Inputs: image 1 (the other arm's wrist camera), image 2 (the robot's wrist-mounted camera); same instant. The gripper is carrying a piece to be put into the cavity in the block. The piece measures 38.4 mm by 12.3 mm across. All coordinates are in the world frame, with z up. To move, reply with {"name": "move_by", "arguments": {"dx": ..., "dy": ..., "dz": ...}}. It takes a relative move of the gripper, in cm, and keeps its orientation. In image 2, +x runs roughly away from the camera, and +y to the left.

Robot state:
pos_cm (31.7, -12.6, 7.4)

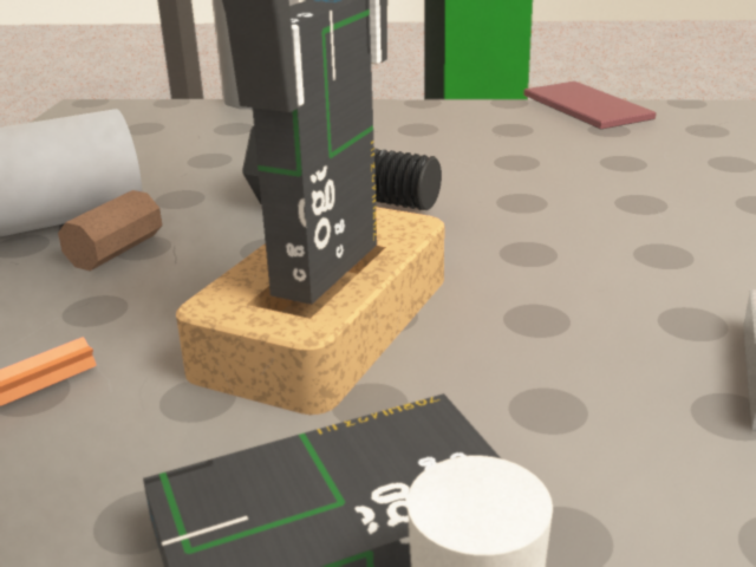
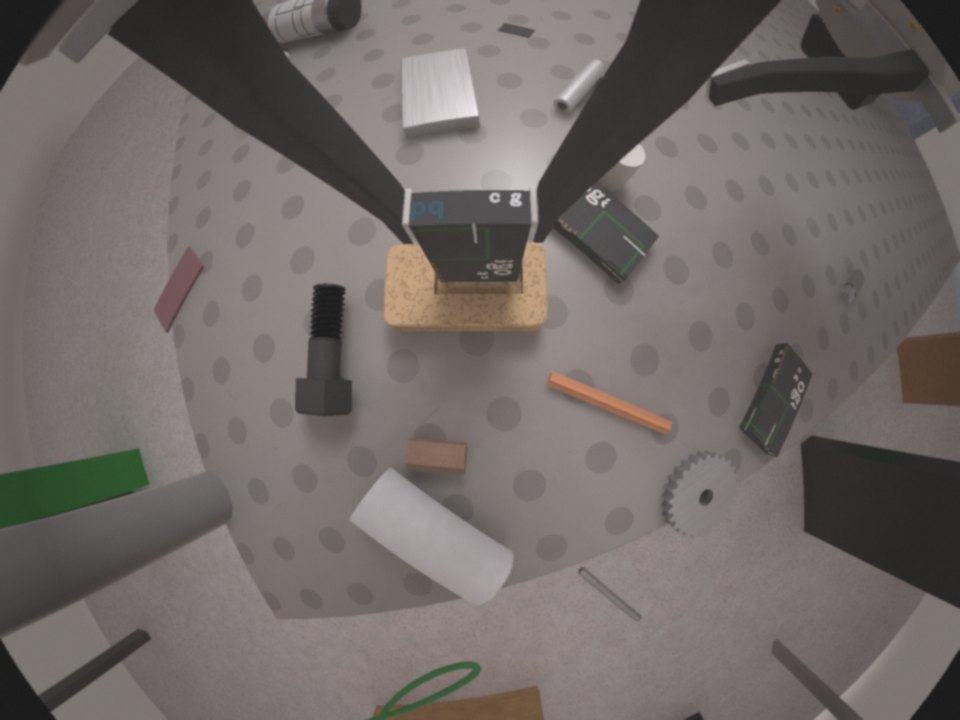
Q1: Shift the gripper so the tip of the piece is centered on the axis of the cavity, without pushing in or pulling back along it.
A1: {"name": "move_by", "arguments": {"dx": -0.2, "dy": 0.0, "dz": 0.0}}
